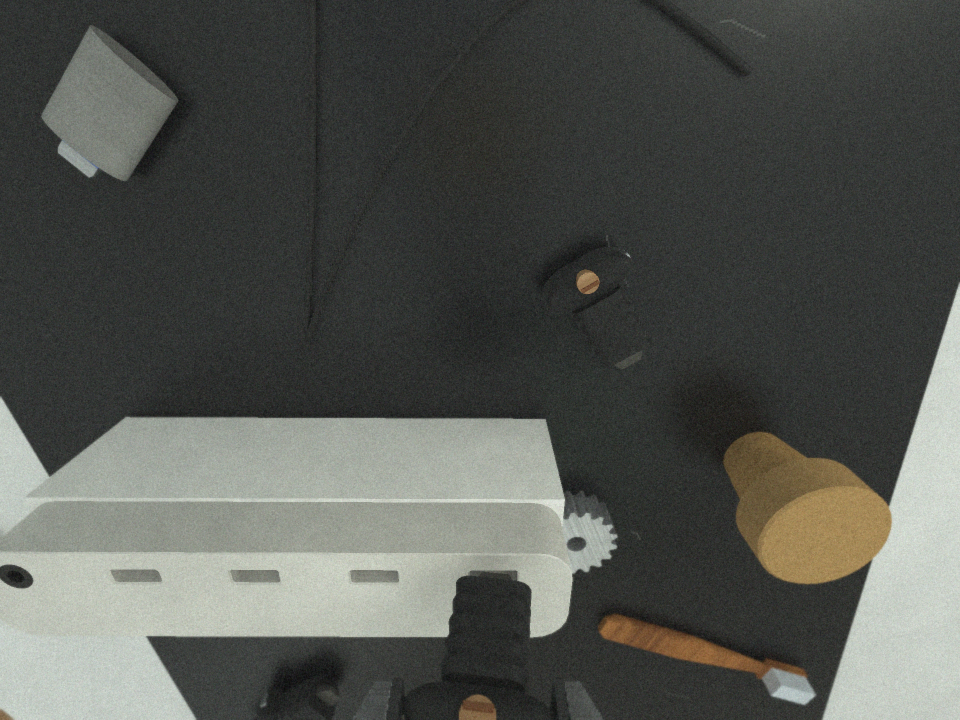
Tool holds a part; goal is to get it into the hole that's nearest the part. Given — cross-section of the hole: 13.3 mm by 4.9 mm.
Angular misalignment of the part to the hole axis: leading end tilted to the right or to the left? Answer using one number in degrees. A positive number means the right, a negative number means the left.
7.5
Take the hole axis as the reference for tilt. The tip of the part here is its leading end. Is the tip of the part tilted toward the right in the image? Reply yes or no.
yes
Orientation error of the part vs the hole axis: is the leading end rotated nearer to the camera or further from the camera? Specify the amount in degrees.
Nearer, 3.3°
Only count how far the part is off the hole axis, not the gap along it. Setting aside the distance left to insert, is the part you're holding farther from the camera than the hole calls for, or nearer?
Nearer
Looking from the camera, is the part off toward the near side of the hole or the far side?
Near side
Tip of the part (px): [495, 575]
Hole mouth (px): [493, 578]
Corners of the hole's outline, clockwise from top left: [469, 571], [517, 571], [517, 584], [469, 584]
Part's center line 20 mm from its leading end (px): [487, 650]
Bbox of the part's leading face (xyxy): [482, 571, 509, 580]
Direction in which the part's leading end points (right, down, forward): [0.13, -0.47, 0.87]
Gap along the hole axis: 3.4 mm
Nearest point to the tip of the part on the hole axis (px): [494, 588]
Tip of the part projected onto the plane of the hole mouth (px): [495, 565]
